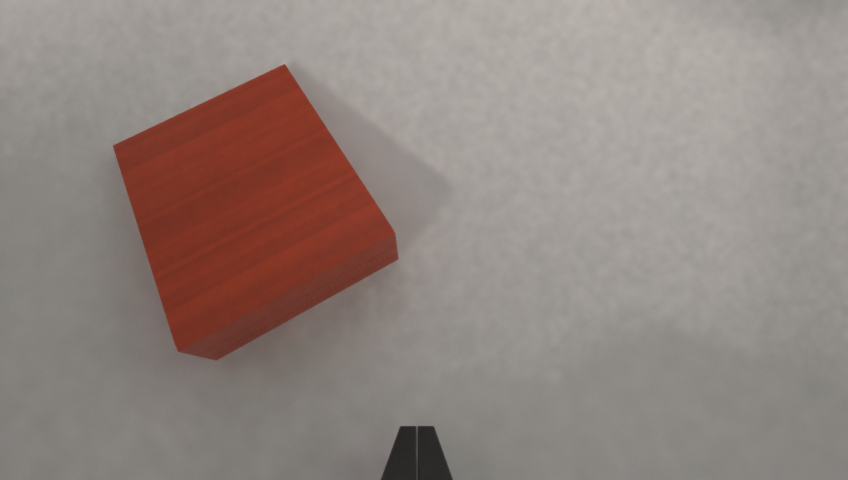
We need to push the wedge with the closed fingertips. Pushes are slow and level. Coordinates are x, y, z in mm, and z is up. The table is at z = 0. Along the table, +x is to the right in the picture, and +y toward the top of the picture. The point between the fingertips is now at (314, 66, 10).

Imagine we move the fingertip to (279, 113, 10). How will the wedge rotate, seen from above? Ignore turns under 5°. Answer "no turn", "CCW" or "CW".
no turn
